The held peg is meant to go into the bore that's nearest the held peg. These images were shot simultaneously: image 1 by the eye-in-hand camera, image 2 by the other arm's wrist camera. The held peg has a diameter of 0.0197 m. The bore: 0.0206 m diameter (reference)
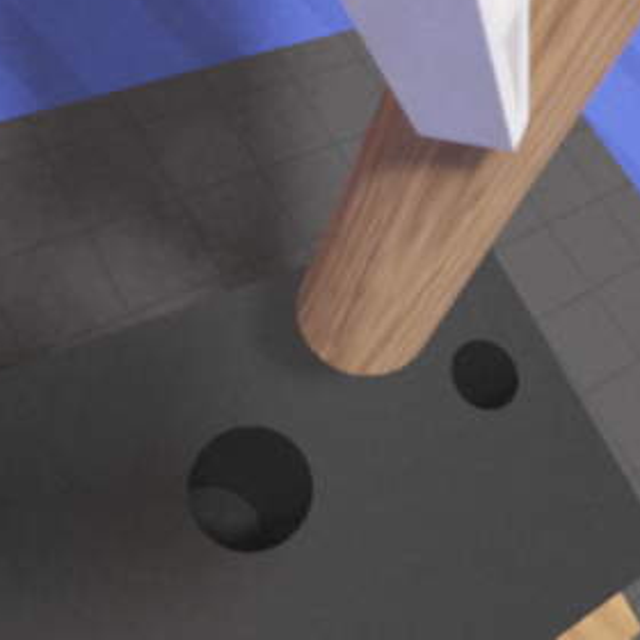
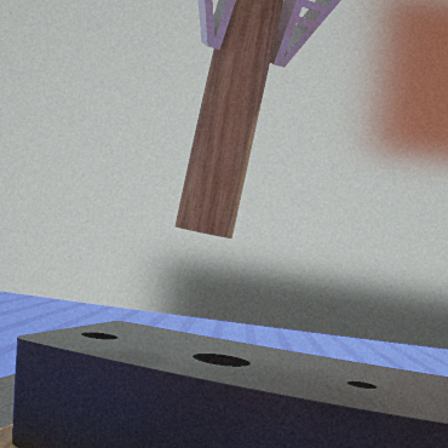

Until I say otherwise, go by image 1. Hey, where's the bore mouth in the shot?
(251,487)
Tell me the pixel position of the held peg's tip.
(365,310)
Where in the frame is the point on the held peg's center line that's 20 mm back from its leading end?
(400,244)
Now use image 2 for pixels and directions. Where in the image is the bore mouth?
(221,359)
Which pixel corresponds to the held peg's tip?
(203,232)
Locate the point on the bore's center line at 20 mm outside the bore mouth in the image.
(228,303)
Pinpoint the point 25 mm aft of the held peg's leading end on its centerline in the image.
(219,160)
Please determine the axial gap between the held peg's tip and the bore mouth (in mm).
43.0
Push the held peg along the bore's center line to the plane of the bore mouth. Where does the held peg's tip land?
(187,358)
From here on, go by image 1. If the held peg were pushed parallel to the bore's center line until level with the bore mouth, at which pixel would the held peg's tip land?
(282,419)
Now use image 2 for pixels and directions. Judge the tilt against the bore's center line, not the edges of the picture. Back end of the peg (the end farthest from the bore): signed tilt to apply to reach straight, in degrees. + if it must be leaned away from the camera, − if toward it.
3°
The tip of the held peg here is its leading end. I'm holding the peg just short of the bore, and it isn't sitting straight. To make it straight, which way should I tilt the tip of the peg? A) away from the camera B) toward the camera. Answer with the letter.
B
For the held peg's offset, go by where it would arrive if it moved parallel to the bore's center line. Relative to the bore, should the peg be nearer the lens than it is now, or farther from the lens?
Farther
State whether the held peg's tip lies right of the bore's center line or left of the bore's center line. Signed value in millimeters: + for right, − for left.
-11.6
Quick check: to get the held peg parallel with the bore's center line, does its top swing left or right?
Left
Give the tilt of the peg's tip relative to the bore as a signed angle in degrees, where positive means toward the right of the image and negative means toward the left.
-5°
